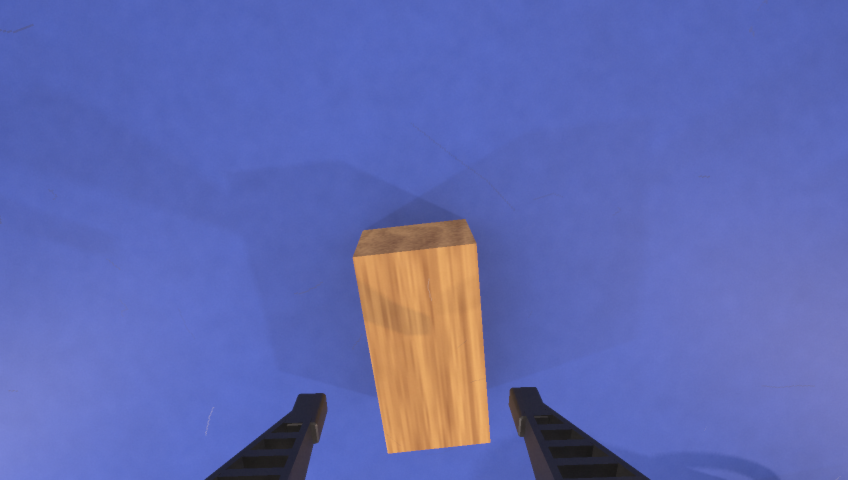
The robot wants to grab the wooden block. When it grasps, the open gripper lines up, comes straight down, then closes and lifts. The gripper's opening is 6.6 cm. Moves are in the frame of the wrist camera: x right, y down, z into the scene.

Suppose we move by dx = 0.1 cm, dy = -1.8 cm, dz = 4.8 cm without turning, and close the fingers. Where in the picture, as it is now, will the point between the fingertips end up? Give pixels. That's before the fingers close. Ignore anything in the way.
(421, 322)

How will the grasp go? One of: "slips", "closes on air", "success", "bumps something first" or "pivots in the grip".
success

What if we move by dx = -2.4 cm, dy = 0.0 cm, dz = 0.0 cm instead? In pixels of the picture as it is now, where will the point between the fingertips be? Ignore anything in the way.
(351, 399)

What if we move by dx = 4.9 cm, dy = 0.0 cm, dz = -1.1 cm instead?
(563, 412)

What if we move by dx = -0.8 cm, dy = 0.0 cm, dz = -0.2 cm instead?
(394, 403)

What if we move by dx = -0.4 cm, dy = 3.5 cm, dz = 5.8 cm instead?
(412, 422)
